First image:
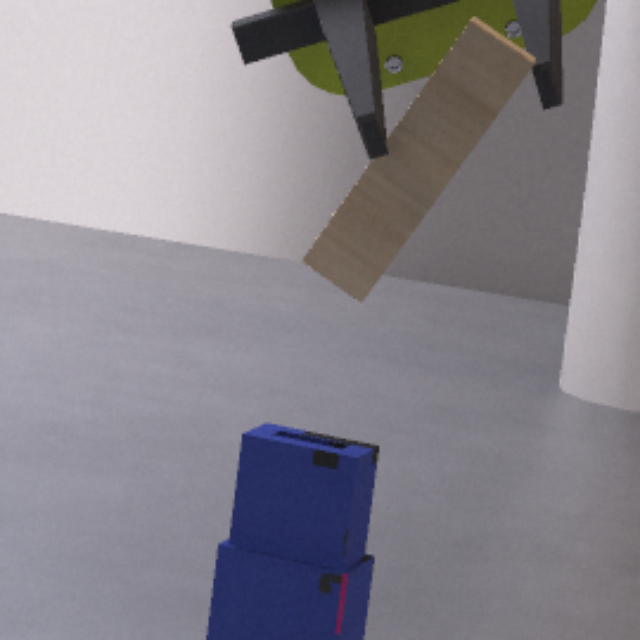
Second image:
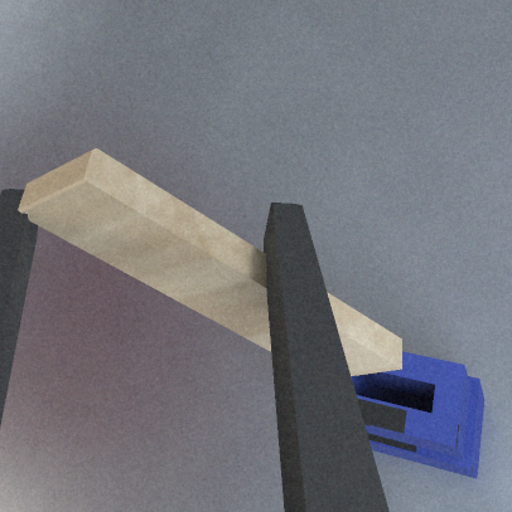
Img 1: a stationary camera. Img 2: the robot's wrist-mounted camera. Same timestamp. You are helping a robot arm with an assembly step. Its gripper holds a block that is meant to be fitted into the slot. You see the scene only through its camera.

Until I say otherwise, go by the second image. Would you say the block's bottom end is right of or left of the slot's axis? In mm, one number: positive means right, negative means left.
-0.3

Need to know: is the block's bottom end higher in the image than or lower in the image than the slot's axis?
Lower

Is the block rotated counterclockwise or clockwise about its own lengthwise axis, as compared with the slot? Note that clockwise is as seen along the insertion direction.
Counterclockwise

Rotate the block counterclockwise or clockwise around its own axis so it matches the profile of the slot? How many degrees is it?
Clockwise, 12 deg

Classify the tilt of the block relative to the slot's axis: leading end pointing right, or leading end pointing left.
Right

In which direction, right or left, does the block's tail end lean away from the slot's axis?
Left

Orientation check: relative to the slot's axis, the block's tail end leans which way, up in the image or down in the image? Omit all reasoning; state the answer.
Up
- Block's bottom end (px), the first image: (332,279)
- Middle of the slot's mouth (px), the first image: (311,439)
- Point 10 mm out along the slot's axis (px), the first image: (316,400)
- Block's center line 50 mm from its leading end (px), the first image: (447,118)
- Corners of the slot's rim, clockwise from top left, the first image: (271,434), (280,430), (350,445), (342,449)
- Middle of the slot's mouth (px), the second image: (391,388)
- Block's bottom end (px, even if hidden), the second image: (362,360)
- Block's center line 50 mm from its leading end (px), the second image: (170,249)
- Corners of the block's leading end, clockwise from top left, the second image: (327,354), (401,342), (401,367), (326,378)
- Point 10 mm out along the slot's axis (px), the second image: (385,381)
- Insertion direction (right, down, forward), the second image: [0.36, 0.48, 0.80]
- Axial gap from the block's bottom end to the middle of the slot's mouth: 40.4 mm
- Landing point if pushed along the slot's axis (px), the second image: (391,393)
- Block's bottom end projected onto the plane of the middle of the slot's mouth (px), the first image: (312,439)

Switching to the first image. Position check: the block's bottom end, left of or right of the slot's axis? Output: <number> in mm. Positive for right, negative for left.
0.3

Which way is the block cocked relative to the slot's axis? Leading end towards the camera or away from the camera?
Away

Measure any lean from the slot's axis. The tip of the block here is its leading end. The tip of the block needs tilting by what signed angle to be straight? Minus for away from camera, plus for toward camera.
+15°
